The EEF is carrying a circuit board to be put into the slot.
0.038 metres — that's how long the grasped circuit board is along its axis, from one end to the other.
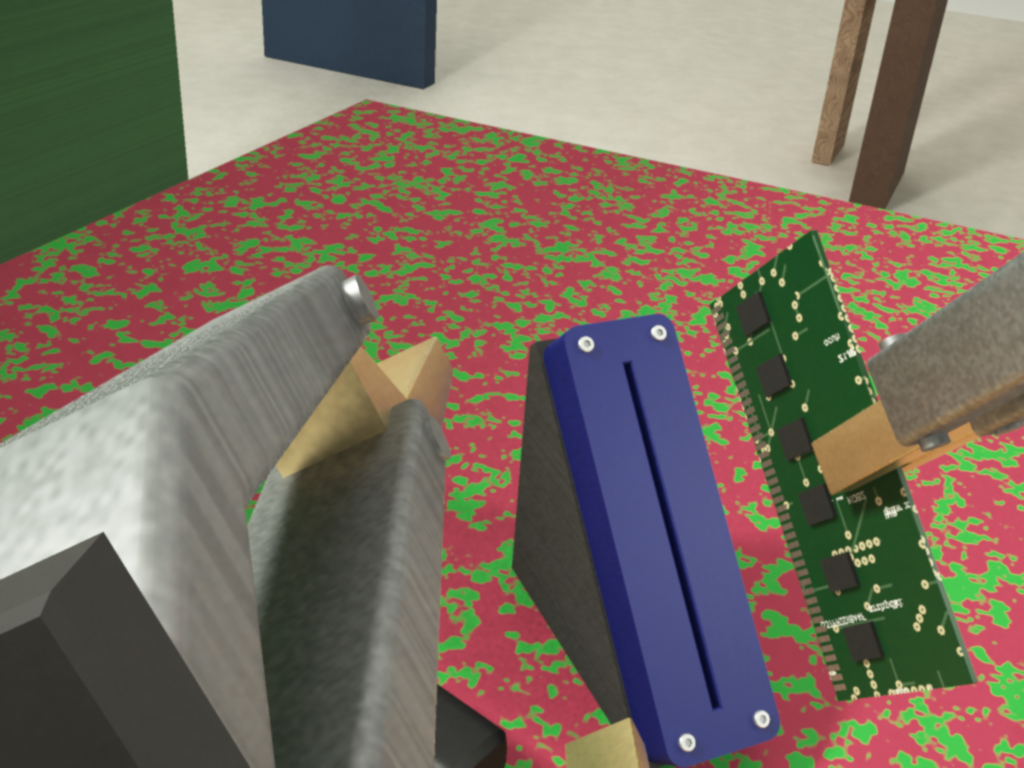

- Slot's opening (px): [671, 530]
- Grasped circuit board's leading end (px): [773, 493]
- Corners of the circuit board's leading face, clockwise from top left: [711, 314], [717, 313], [840, 689], [834, 691]
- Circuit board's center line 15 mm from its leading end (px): [815, 476]
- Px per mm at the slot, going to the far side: 3.5
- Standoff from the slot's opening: 47 mm
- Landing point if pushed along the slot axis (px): [672, 522]
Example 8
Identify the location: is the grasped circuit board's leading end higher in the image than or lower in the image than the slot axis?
Higher
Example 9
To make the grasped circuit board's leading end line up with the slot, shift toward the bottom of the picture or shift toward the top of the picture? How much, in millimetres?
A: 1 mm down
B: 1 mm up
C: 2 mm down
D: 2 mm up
C
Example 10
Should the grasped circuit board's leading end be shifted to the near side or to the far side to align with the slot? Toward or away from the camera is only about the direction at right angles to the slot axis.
Near side
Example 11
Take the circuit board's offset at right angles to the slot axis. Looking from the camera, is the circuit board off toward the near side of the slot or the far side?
Far side
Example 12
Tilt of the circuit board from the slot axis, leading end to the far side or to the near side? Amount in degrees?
Near side, 4.5°
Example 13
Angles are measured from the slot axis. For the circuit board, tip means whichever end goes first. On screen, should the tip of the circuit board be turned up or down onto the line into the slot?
up
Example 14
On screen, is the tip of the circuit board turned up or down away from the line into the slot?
down
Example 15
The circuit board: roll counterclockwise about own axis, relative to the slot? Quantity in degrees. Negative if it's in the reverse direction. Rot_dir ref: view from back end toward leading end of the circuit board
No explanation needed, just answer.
0.0
